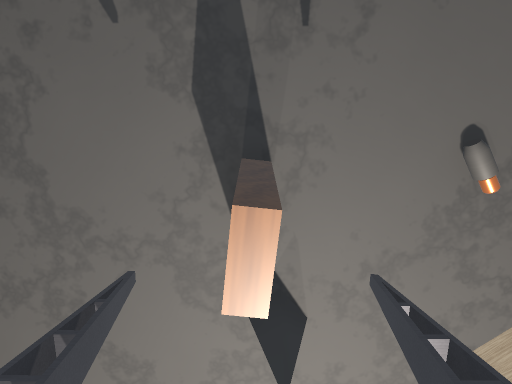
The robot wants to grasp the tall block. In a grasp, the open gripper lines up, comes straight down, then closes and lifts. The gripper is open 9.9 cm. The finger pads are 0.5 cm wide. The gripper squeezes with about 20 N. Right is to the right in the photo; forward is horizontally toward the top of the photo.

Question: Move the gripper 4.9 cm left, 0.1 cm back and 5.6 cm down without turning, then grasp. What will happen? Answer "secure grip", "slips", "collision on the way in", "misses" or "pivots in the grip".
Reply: collision on the way in

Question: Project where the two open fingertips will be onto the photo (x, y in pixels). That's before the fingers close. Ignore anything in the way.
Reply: (78, 231) and (254, 233)
